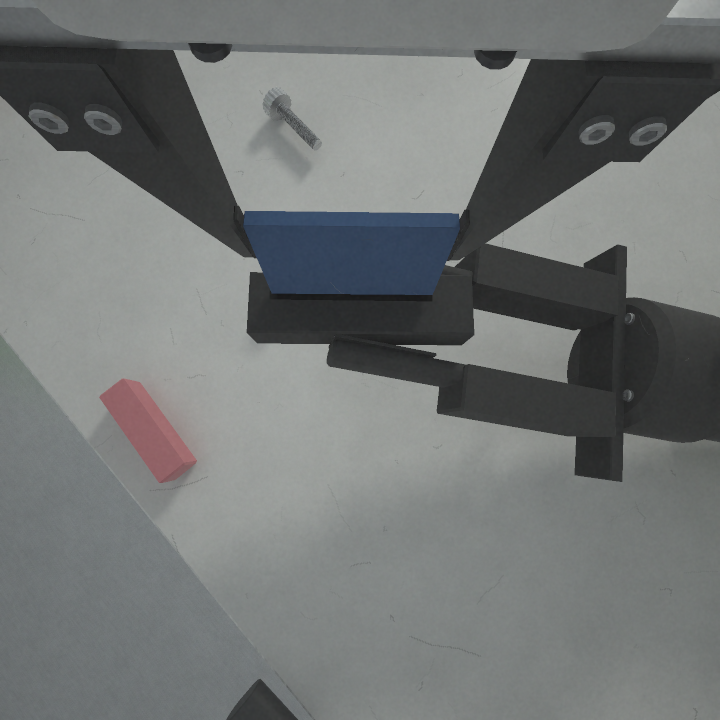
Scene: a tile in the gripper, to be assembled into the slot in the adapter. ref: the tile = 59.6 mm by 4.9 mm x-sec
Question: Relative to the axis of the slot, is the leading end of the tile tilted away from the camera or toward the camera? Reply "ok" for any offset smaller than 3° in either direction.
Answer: toward

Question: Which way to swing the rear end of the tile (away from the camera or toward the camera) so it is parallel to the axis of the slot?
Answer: toward

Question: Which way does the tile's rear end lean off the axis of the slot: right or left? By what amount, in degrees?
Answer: left, 0.5°

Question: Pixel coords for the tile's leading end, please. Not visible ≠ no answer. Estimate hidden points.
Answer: x=352, y=288

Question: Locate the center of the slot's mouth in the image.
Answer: x=351, y=291

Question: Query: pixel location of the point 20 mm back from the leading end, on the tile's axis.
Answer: x=352, y=260

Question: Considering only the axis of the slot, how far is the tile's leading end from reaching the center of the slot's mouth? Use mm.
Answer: 3.1 mm

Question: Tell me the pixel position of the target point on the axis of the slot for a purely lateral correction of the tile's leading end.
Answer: x=351, y=288

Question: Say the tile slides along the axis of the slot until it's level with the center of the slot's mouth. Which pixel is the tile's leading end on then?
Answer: x=352, y=291
